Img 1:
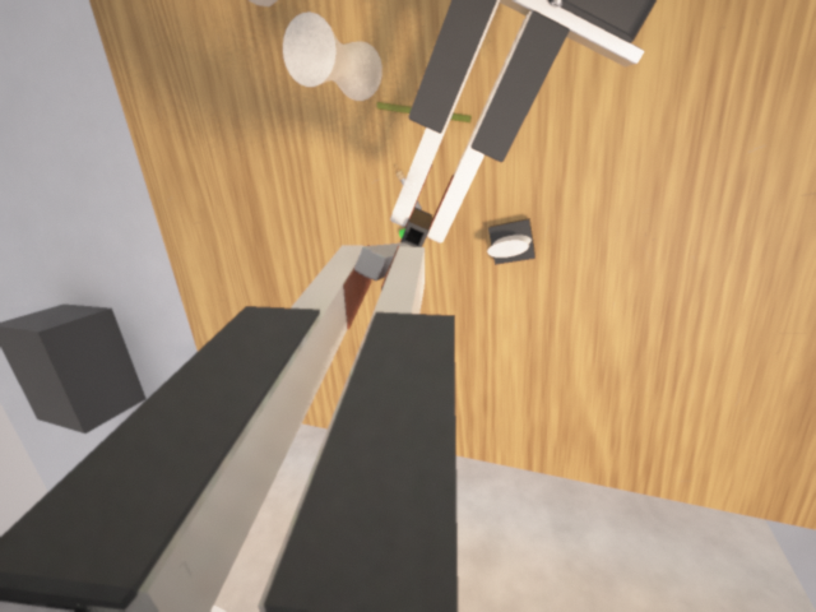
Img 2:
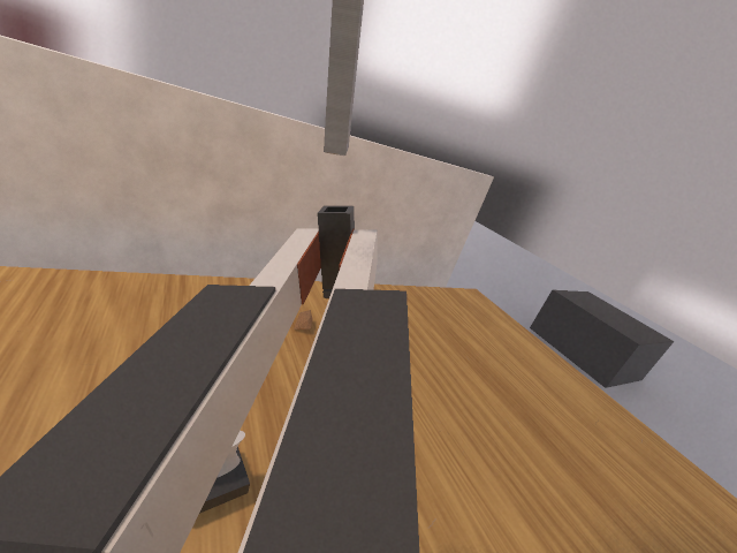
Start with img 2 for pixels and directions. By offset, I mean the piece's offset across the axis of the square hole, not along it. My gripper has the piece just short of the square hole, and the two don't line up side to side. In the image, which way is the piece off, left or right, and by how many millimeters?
Right, 1 mm

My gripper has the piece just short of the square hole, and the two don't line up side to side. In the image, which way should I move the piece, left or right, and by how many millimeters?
Left, 1 mm

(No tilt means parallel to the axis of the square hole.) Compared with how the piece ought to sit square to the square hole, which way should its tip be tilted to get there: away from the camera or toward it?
Toward it

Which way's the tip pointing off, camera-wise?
Away from the camera.

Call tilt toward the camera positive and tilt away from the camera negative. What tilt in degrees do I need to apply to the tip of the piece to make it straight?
+16°

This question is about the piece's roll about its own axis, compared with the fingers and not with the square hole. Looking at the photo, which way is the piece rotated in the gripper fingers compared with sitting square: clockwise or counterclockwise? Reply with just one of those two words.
clockwise

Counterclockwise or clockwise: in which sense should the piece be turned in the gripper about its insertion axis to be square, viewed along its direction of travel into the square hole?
Counterclockwise

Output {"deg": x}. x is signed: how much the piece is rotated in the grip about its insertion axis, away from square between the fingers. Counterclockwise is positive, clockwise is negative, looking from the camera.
{"deg": -23}

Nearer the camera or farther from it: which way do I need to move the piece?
Nearer the camera.

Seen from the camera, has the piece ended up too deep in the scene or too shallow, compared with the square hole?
Too deep

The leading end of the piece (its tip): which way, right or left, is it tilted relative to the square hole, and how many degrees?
Left, 7°

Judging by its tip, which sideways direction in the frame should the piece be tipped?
Right

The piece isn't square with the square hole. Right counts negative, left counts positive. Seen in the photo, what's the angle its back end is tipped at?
-7°
